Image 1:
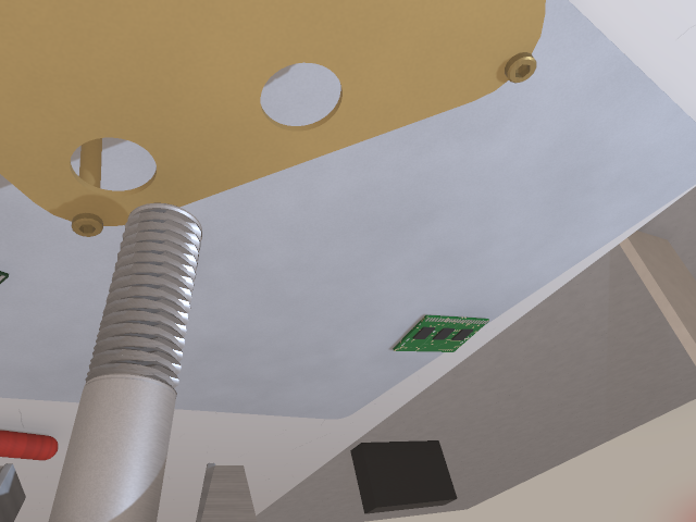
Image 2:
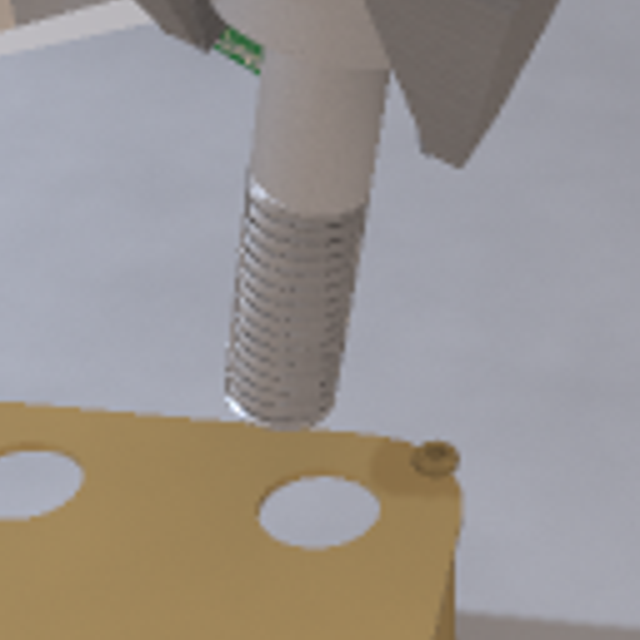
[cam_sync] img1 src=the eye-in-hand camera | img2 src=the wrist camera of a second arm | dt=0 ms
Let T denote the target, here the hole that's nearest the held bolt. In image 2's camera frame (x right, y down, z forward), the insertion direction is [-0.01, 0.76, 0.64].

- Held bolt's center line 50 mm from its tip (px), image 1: x=116, y=463
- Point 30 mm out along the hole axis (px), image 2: x=305, y=334
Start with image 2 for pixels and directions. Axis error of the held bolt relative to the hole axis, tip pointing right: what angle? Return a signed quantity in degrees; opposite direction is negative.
-9.8
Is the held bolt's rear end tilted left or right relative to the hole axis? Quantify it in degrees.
Right, 9.8°
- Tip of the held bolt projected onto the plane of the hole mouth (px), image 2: x=285, y=464
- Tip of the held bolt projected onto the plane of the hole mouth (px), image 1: x=163, y=183
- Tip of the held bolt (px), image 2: x=279, y=396
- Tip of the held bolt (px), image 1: x=165, y=225
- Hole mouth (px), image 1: x=114, y=168
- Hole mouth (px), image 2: x=318, y=507
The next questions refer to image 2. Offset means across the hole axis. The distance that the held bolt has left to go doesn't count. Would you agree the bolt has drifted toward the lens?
No
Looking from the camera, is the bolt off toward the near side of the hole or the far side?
Far side
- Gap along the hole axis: 12.6 mm
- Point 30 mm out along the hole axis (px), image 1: x=112, y=282
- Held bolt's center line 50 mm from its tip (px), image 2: x=321, y=99
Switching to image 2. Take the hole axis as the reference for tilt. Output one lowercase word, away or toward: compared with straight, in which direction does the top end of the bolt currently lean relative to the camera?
toward
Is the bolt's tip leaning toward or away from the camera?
It's leaning away from the camera.
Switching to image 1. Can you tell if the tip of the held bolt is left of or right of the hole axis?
Right
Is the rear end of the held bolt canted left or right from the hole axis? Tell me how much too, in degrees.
Left, 10.9°
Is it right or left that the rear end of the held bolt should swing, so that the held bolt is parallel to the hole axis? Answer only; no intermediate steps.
Right
